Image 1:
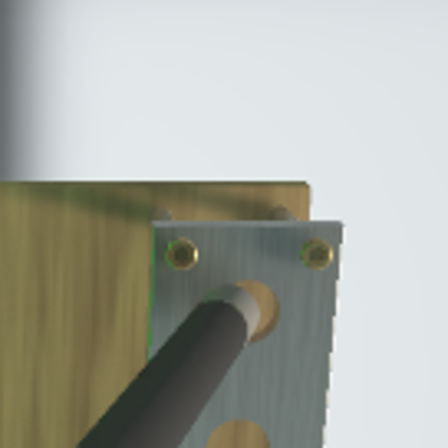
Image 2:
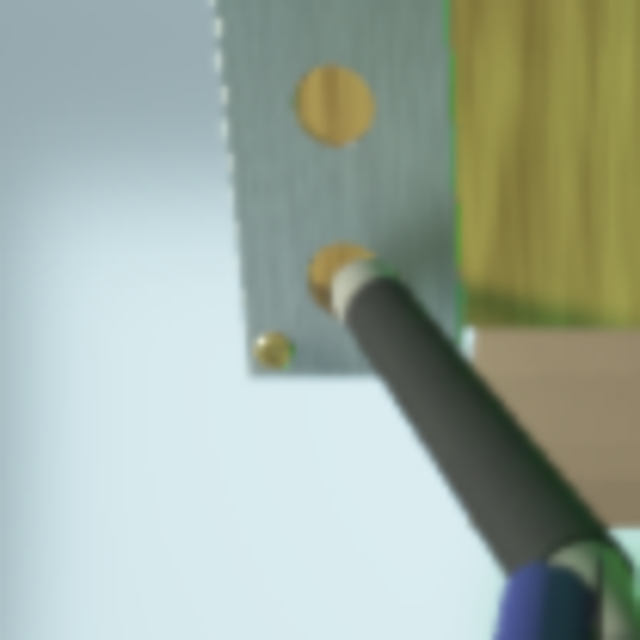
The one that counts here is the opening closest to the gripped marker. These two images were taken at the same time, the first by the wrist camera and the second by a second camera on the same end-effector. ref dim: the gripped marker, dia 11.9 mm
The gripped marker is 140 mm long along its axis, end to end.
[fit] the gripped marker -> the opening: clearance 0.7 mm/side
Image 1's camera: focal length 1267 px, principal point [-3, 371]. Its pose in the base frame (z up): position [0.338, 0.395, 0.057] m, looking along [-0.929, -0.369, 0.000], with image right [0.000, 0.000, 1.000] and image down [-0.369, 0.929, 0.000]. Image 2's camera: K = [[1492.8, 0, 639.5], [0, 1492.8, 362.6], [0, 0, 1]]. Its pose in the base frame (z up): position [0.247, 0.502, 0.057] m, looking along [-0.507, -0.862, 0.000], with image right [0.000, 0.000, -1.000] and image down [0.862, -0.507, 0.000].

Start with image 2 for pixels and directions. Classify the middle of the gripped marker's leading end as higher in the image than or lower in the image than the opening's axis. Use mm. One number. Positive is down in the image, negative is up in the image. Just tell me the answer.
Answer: 0.9
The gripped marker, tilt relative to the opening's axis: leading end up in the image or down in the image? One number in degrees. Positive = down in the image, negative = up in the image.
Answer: -0.3
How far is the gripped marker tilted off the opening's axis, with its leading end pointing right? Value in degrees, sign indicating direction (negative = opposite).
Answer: -20.8
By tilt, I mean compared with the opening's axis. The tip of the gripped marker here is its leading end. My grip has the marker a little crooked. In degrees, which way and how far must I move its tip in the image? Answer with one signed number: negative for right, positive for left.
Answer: -20.8°
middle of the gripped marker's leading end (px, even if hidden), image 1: [230, 312]
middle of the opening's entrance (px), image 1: [246, 312]
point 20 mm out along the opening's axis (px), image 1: [267, 342]
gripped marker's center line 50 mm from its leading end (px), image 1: [171, 391]
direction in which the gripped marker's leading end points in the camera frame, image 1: [0.36, -0.30, 0.89]
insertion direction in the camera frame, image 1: [0.00, -0.32, 0.95]
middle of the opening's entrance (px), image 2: [345, 280]
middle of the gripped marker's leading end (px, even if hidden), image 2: [365, 290]
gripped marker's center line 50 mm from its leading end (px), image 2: [435, 386]
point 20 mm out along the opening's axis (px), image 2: [321, 315]
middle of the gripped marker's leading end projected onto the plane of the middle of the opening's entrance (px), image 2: [368, 286]
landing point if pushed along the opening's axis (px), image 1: [227, 308]
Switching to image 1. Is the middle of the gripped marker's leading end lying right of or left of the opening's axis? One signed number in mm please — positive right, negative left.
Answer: -3.9
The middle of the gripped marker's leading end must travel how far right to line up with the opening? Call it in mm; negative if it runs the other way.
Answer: 3.9
